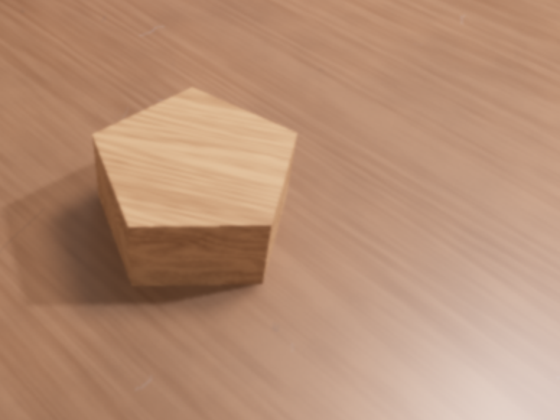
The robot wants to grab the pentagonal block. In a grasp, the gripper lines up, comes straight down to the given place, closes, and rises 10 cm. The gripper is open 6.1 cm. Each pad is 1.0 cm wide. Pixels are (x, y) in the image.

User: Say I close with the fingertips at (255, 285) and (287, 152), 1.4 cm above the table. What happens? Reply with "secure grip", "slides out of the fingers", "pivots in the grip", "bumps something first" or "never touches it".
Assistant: secure grip
